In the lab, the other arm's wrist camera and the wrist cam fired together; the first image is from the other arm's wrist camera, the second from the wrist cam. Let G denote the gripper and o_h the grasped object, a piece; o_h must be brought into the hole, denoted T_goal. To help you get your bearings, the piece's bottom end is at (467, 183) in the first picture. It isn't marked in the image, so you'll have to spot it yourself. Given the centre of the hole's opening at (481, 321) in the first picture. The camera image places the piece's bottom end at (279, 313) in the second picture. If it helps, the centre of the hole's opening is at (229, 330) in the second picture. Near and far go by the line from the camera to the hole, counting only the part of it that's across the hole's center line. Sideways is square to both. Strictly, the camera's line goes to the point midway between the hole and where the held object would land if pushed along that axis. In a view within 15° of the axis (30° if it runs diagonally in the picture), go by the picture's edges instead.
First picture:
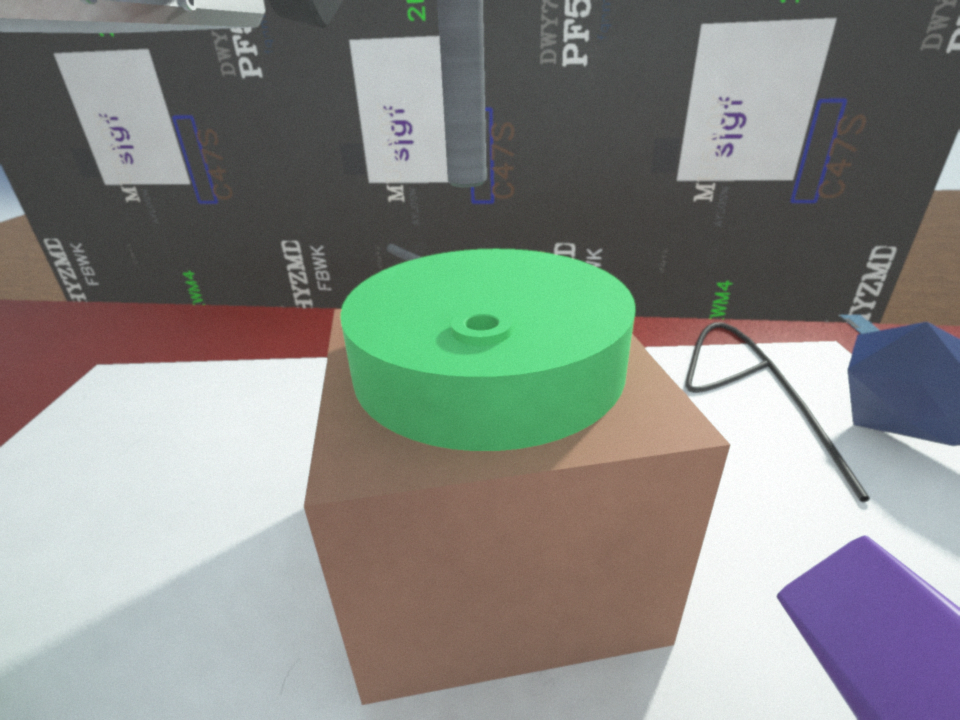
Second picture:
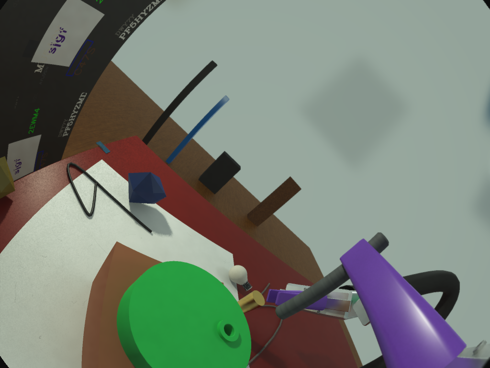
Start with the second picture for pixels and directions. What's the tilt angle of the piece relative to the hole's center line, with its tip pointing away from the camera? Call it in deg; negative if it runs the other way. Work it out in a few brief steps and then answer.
If it were straight, the piece would be seen about 62° from end-on
It's seen about 62° from end-on
Its back end leans 62 - 62 = 0°
=> 0
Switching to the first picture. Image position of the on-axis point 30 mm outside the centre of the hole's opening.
(478, 222)
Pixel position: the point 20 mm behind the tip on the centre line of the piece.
(463, 95)
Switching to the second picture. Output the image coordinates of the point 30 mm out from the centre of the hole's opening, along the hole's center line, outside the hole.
(261, 316)
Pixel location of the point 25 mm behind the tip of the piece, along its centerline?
(313, 294)
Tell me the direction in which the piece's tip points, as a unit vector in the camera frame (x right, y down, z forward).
[-0.71, 0.67, 0.22]
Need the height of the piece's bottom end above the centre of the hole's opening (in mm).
40.9
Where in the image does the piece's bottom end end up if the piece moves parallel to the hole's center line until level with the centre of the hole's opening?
(233, 333)
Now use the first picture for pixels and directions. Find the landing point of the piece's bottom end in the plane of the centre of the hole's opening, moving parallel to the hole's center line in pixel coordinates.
(473, 327)
